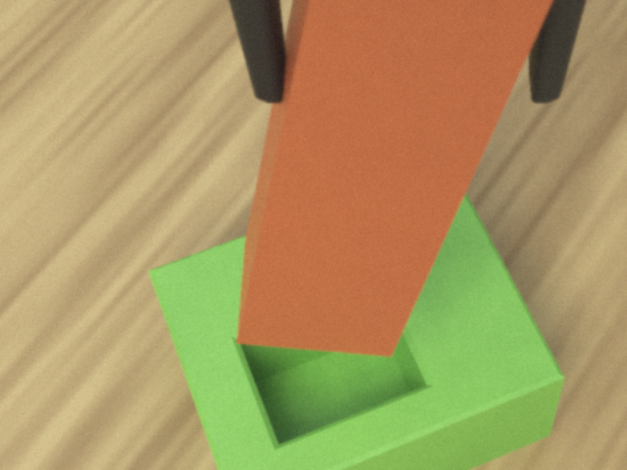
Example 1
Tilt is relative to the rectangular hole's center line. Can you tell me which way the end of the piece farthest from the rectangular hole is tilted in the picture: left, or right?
Right
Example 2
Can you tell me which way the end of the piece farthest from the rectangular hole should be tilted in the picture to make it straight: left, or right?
Left
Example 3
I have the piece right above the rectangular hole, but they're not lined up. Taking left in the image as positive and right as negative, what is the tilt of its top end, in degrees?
-12°
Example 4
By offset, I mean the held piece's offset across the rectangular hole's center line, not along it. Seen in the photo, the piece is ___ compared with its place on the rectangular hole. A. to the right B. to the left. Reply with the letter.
B
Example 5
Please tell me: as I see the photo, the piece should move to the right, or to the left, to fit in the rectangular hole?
To the right
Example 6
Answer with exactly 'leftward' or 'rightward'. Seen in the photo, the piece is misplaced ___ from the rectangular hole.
leftward
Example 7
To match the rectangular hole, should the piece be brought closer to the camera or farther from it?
Closer
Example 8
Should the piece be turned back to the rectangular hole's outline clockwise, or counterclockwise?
counterclockwise
